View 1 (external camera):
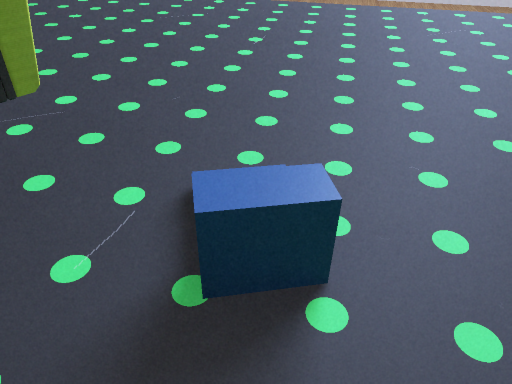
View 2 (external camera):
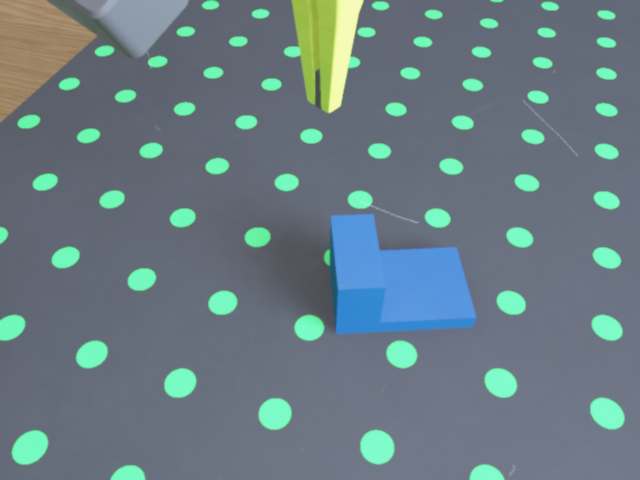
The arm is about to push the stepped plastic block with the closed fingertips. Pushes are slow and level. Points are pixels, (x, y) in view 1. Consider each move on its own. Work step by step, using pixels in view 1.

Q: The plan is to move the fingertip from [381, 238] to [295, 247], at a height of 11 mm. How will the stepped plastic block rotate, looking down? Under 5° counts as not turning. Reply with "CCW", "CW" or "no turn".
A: Center of mass: [256, 220]
Looking along the push, its line passes 14 mm left of the center of mass.
Pushing on the left turns it clockwise.
Answer: CW

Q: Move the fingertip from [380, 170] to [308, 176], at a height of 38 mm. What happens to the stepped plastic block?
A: Center of mass: [256, 220]
The line of the push goes through the center of mass.
That leaves almost no lever to turn it.
Answer: It slides along with almost no turn.

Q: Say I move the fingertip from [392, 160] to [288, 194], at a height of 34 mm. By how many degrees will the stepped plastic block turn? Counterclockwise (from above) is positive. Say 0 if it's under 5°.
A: Center of mass: [256, 220]
Looking along the push, its line passes 10 mm left of the center of mass.
Pushing on the left turns it clockwise.
Answer: -22

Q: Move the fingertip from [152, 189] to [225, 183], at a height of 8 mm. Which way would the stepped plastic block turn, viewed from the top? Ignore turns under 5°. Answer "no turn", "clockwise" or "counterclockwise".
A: Center of mass: [256, 220]
Looking along the push, its line passes 45 mm left of the center of mass.
Pushing on the left turns it clockwise.
Answer: clockwise

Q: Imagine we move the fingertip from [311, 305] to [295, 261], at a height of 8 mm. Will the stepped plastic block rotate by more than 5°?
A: Center of mass: [256, 220]
Looking along the push, its line passes 14 mm right of the center of mass.
Pushing on the right turns it counterclockwise.
Answer: Yes
